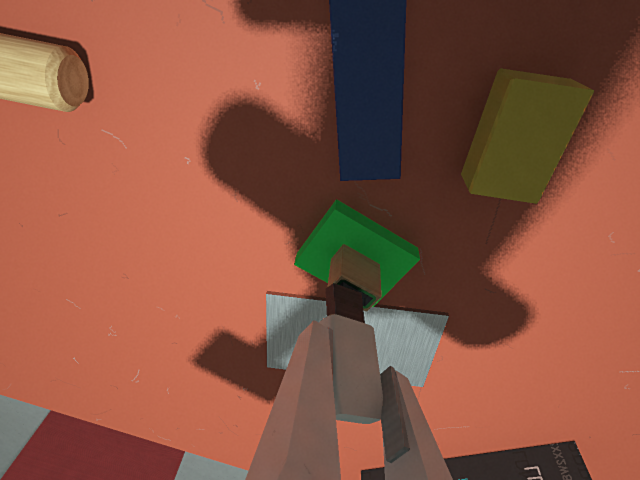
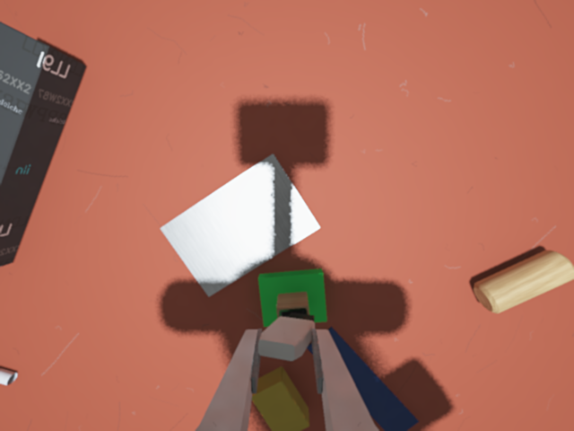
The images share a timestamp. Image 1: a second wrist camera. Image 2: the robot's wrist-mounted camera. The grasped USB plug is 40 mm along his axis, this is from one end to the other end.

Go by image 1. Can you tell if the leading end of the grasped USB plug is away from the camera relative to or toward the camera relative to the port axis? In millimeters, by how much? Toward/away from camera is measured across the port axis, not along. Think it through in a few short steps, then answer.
Image 1: tip at (343, 290), port at (354, 294)
Image 2: tip at (302, 318), port at (293, 315)
Let g be the gap along the axis, d the offset away from image 1's camera, and s the offset to the right in image 1
s ≈ -3.6 mm
In image 1 it looks -1.1 mm out along the axis: 0.67 g + 0.75 d + 0.02 s = -1.1
In image 2 it looks 1.5 mm out along the axis: 0.46 g - 0.72 d + 0.52 s = 1.5
Solving: g = 2.2 mm, d = -3.3 mm
Final answer: toward, 3.3 mm
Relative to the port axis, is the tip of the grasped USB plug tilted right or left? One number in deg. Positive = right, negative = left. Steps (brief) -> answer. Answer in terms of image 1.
Tip at (343, 290)
30 mm back along its center line: (351, 382)
If it were straight, that would be at (337, 365)
The difference has a component of 14.9 px right
At about 3.67 px/mm, that's 14.9 / 3.67 = 4.1 mm
Its tail end leans asin(4.1 / 30) = 8° that way, so its tip points left
Final answer: -8
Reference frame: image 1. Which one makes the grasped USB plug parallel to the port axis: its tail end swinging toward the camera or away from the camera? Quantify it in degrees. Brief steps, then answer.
If it were straight, the grasped USB plug would be seen about 41° from end-on
It's seen about 60° from end-on
Its tail end leans 60 - 41 = 19° away from the camera, so its tip points toward the camera
Final answer: toward, 19 degrees
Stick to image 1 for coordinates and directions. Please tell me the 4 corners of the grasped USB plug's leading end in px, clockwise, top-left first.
(324, 288), (333, 282), (361, 292), (353, 298)
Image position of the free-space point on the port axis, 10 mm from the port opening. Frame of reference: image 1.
(353, 315)
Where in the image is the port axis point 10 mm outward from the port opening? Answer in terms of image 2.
(293, 325)
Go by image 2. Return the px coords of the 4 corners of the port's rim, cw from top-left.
(280, 311), (304, 309), (305, 318), (281, 320)
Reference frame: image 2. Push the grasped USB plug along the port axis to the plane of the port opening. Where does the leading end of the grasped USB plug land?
(302, 316)
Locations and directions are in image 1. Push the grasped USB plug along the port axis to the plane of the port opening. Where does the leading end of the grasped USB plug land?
(343, 286)
